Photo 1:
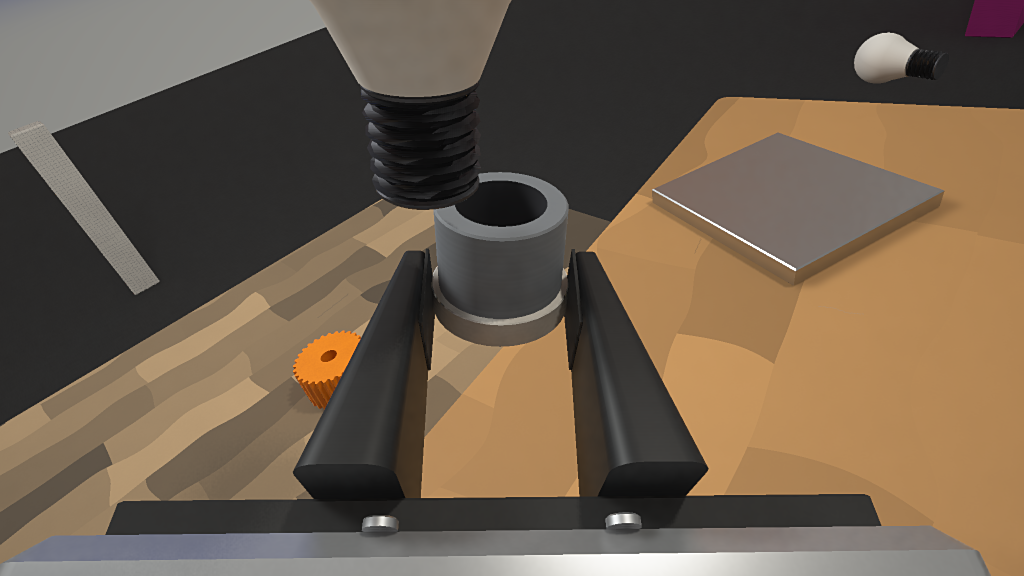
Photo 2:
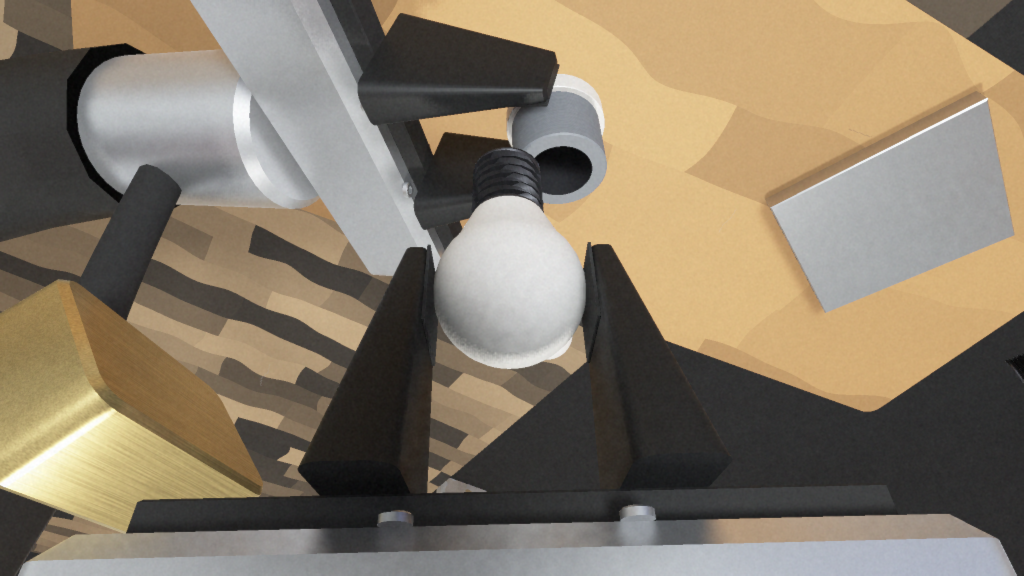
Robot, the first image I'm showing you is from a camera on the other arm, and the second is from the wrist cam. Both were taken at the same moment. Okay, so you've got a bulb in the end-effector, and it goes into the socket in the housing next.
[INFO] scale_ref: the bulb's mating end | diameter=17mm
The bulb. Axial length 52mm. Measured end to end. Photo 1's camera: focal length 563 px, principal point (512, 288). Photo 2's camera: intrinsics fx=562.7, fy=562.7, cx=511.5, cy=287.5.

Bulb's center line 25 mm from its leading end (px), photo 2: (508, 249)
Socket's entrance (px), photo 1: (501, 202)
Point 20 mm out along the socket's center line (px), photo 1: (502, 95)
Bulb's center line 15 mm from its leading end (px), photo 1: (420, 89)
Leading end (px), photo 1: (427, 185)
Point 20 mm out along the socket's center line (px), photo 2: (566, 226)
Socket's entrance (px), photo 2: (560, 171)
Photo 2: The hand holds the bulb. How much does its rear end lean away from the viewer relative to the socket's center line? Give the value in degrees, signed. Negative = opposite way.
0
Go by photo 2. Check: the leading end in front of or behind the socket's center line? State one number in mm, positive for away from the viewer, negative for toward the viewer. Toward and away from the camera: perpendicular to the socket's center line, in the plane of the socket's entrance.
-10
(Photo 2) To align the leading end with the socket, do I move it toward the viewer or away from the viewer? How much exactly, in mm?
10 mm away
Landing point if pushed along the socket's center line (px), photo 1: (431, 238)
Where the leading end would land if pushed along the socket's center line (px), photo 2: (505, 145)
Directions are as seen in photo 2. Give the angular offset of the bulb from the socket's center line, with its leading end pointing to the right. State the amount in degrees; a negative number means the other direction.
0
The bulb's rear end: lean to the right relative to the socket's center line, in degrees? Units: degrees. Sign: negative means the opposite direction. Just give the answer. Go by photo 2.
0
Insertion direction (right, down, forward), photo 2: [-0.02, -0.80, 0.60]
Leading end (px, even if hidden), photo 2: (506, 172)
